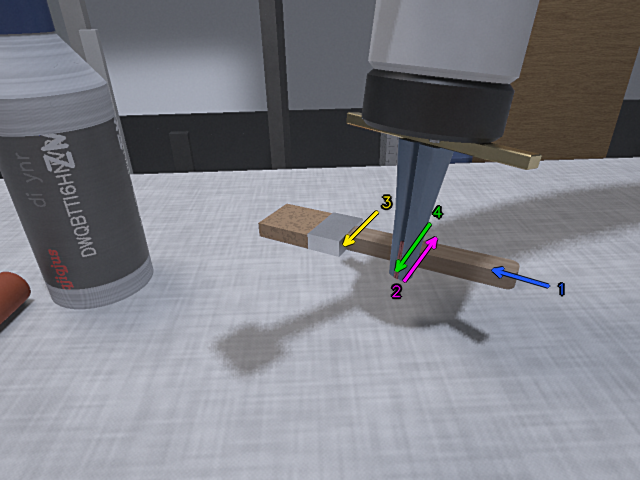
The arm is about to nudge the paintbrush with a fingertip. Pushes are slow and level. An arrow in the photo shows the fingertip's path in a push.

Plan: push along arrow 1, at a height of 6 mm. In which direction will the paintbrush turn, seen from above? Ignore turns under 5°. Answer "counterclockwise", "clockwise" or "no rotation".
no rotation
